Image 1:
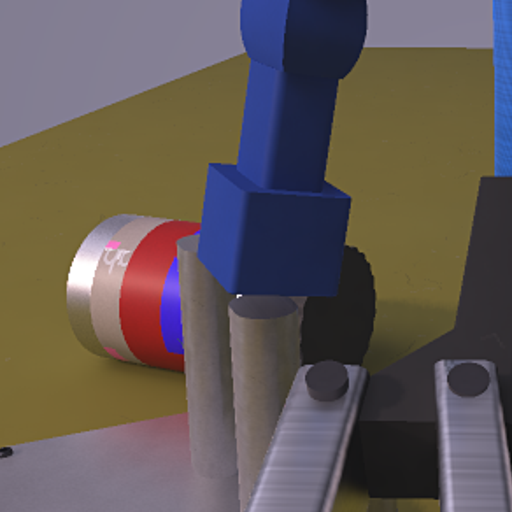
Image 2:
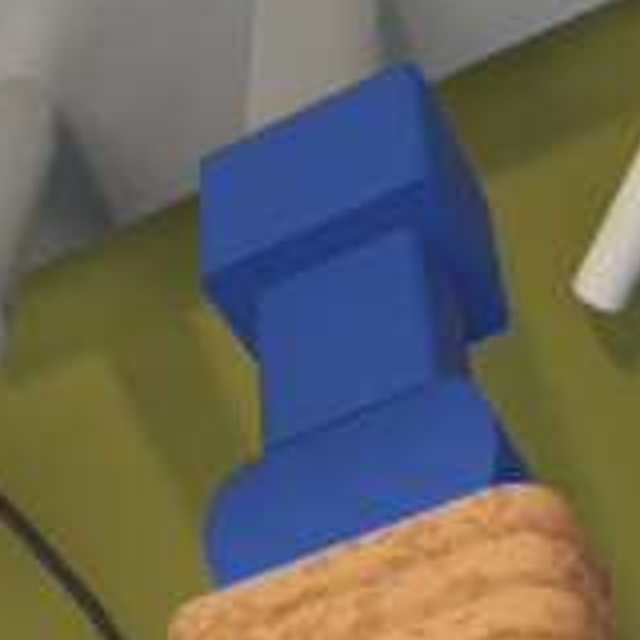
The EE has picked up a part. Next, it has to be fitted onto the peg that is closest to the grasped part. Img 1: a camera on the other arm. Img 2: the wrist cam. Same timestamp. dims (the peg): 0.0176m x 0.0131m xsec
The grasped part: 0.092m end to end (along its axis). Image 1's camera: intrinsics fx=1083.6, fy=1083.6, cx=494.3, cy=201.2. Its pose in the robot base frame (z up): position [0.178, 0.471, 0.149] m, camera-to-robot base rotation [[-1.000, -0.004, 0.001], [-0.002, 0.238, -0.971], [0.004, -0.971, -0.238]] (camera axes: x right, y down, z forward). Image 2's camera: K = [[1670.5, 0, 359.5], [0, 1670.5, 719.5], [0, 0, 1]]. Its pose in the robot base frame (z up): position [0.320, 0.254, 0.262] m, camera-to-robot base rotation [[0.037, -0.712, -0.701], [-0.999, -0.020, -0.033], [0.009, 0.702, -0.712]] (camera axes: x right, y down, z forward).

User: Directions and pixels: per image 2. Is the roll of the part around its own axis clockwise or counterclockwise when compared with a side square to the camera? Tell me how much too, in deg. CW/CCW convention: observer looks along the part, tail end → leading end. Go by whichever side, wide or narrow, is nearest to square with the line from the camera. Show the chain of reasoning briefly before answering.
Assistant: Across its leading end, its midline runs from (243, 232) to (454, 135)
Square to the camera, that would run from (228, 197) to (463, 172)
So it's rolled about 22° counterclockwise
=> 22 deg counterclockwise

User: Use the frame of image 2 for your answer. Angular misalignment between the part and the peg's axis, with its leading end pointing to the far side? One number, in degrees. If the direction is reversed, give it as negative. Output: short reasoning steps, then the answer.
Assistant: If it were straight, the part would be seen about 27° from end-on
It's seen about 37° from end-on
Its tail end leans 37 - 27 = 10° to the far side, so its leading end points to the near side
=> -10

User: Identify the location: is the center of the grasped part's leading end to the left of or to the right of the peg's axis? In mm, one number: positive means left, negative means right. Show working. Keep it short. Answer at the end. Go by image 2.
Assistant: Leading end at (346, 184), peg at (314, 163)
Gap along the axis ≈ 5.2 mm
Pushed straight on, it lands at (345, 164)
Its miss has a component of 31.7 px right
Scale that way ≈ 8.35 px/mm
Offset = 31.7 / 8.35 = 3.8 mm
=> -3.8

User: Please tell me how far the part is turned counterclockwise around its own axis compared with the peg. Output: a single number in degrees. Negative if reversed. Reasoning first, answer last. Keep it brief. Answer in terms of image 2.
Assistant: Across its leading end, its midline runs from (243, 232) to (454, 135)
Matched to the peg, that would run from (241, 230) to (455, 137)
So it's rolled about 1° counterclockwise
=> +1

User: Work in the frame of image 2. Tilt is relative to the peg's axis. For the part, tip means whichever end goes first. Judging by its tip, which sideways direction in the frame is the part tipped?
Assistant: Left

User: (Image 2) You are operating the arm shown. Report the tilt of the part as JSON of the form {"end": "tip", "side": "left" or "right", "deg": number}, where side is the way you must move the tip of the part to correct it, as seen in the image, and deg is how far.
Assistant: {"end": "tip", "side": "right", "deg": 4}

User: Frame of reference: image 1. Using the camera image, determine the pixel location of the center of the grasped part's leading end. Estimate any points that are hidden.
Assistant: (265, 276)

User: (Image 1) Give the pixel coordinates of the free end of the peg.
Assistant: (263, 305)

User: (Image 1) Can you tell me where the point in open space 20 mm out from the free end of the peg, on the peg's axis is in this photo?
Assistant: (258, 213)

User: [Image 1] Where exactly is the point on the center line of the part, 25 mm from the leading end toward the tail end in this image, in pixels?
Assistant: (281, 161)

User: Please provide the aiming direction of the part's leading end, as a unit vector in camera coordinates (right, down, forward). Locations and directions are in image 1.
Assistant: [-0.17, 0.97, 0.17]

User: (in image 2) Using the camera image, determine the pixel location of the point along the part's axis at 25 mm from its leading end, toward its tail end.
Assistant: (360, 327)

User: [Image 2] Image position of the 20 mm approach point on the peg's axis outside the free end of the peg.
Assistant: (312, 247)

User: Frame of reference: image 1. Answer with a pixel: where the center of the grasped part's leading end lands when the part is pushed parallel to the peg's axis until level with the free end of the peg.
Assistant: (266, 299)

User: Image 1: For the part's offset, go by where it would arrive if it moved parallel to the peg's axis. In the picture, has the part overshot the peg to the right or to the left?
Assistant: It has overshot to the right.

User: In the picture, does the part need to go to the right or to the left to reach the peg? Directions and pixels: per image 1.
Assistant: It needs to go to the left.
